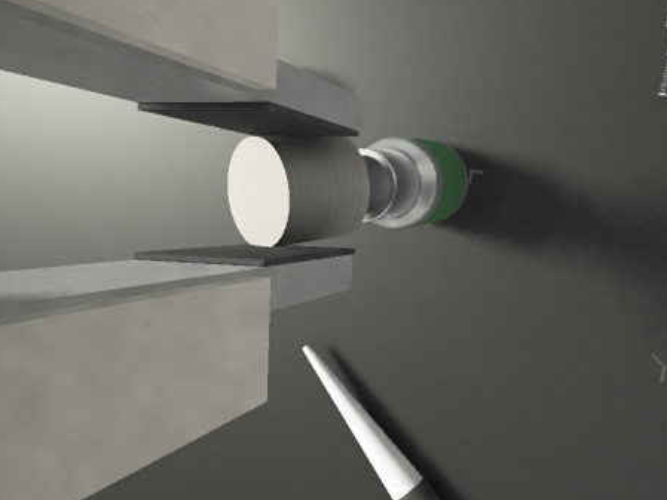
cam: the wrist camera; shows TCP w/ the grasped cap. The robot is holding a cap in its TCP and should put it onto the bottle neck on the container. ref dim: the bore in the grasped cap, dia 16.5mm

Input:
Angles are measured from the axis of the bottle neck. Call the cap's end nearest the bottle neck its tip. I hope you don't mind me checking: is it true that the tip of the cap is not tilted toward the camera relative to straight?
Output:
No
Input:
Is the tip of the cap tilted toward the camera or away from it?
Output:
toward
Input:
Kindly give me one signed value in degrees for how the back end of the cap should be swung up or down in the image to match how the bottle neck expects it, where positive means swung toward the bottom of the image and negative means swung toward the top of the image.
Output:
-2°
